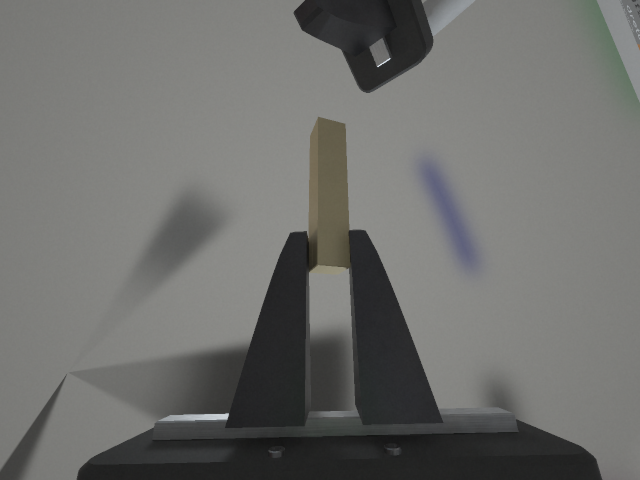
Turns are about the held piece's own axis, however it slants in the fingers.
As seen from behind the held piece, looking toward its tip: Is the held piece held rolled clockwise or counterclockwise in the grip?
Clockwise
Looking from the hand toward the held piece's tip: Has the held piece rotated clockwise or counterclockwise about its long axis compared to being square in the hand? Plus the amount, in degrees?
20° clockwise
